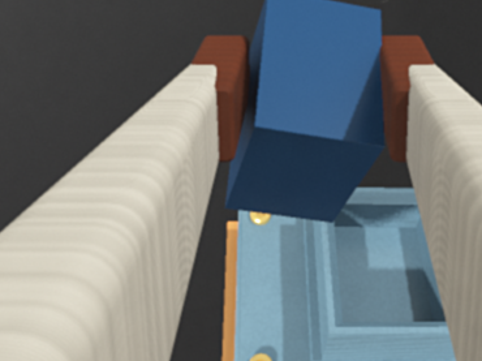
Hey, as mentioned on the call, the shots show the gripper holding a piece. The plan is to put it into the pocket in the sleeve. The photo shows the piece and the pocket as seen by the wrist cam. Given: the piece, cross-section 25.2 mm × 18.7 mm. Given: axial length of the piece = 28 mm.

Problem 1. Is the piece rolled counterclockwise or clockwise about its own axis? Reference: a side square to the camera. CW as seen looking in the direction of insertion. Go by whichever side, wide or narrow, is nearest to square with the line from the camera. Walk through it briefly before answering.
Across its leading end, its midline runs from x=232, y=142 to x=333, y=157
Square to the camera, that would run from x=236, y=128 to x=330, y=171
So it's rolled about 18° counterclockwise
Answer: Counterclockwise
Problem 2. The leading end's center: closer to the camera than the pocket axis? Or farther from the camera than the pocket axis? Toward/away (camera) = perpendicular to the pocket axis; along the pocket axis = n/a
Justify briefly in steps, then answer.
Leading end at x=283, y=150, pocket at x=388, y=254
Gap along the axis ≈ 38.0 mm
Pushed straight in, it lands at x=270, y=258
Its miss has a component of 34.0 px closer to the camera
Scale that way ≈ 4.05 px/mm
Offset = 34.0 / 4.05 = 8.4 mm
Answer: Closer
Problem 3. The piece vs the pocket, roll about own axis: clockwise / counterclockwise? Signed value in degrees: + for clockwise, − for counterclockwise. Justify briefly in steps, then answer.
Across its leading end, its midline runs from x=232, y=142 to x=333, y=157
Matched to the pocket, that would run from x=232, y=145 to x=333, y=155
So it's rolled about 3° clockwise
Answer: 3
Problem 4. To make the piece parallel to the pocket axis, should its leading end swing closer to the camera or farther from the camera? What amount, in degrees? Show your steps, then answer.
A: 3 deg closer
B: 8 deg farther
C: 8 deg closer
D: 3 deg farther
If it were straight, the piece would be seen about 38° from end-on
It's seen about 30° from end-on
Its tail end leans 38 - 30 = 8° closer to the camera, so its leading end points farther from the camera
Answer: C
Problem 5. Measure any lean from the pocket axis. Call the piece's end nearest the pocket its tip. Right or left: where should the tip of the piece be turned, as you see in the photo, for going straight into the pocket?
right
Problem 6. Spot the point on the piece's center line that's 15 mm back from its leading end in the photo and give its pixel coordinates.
x=303, y=107
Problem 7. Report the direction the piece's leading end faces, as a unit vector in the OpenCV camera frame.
[-0.24, 0.58, 0.78]
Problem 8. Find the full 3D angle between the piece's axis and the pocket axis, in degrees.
13
